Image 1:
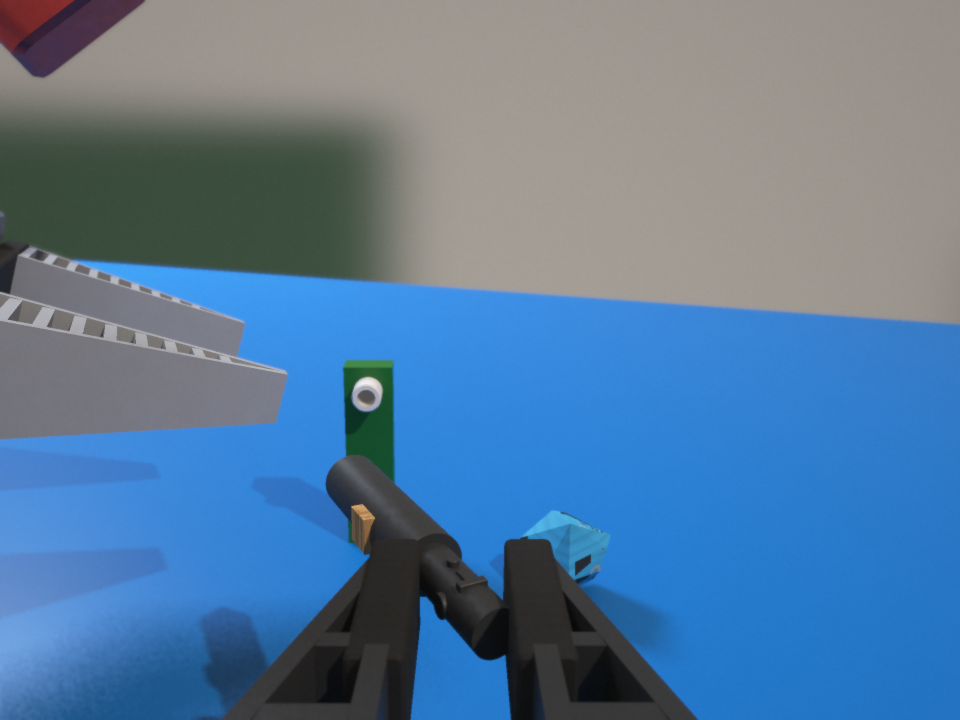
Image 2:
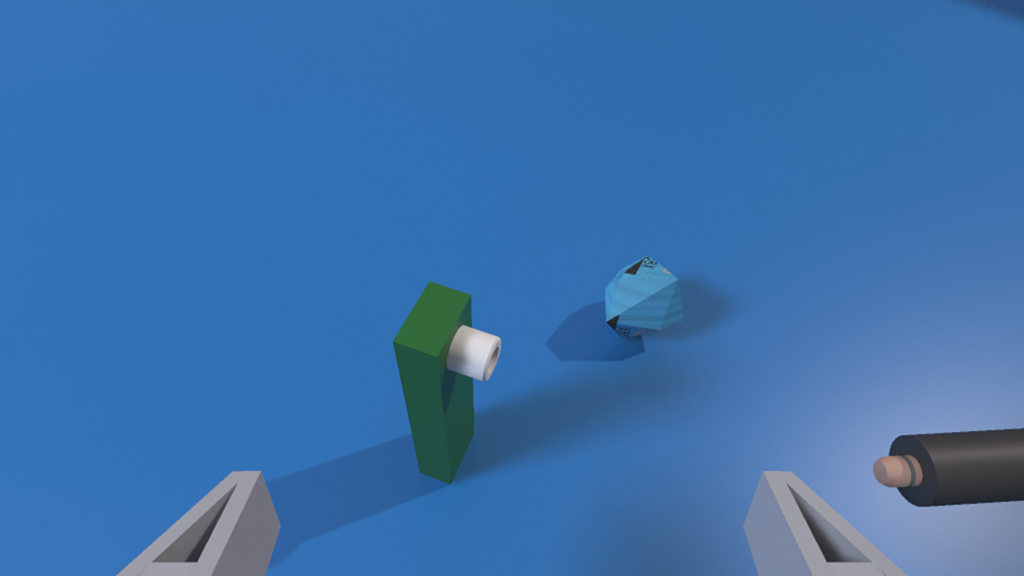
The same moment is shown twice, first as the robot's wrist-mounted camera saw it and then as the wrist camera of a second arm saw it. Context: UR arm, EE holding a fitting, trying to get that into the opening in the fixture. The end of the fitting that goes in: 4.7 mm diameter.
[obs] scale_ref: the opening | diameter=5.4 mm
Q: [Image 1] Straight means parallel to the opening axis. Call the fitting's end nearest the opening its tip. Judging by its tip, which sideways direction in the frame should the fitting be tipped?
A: Right

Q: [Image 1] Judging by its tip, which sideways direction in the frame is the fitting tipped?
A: Left

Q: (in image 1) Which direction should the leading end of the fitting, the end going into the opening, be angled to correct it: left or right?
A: right

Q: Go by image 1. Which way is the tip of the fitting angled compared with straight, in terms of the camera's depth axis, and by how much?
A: Away from the camera, 9°

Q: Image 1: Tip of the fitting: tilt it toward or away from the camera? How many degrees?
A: Toward, 9°

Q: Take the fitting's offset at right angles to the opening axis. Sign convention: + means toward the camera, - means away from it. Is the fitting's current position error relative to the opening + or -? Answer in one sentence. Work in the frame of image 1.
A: The error is +.

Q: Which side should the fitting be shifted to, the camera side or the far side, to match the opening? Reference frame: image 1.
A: The far side, 5.3 mm.

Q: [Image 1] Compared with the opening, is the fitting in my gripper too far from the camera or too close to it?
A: It's too close to the camera.
